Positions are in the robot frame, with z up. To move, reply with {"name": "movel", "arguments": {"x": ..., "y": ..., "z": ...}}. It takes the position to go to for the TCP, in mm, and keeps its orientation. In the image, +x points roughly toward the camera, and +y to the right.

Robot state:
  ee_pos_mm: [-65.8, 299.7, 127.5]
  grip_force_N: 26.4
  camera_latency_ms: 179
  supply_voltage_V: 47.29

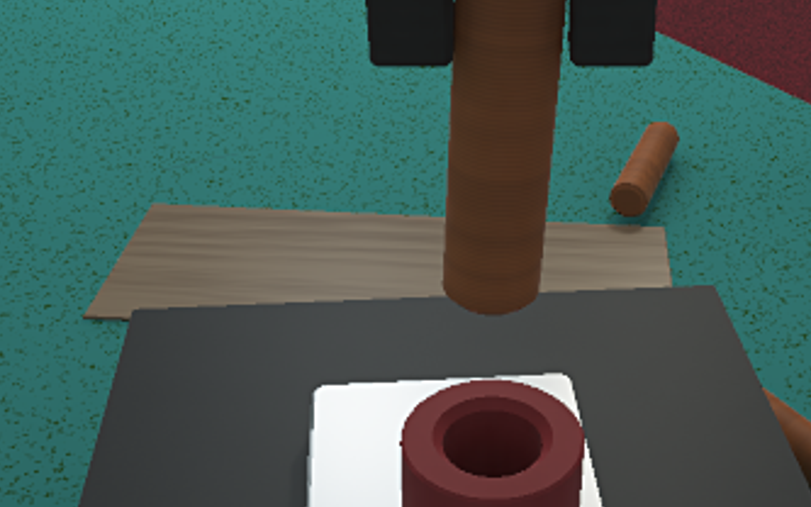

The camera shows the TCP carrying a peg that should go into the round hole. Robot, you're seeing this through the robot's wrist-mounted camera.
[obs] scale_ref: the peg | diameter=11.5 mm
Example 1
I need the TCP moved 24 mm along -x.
{"name": "movel", "arguments": {"x": -89.8, "y": 299.7, "z": 127.5}}

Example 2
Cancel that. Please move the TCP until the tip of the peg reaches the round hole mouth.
{"name": "movel", "arguments": {"x": -60.2, "y": 300.4, "z": 110.6}}

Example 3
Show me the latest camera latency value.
179 ms
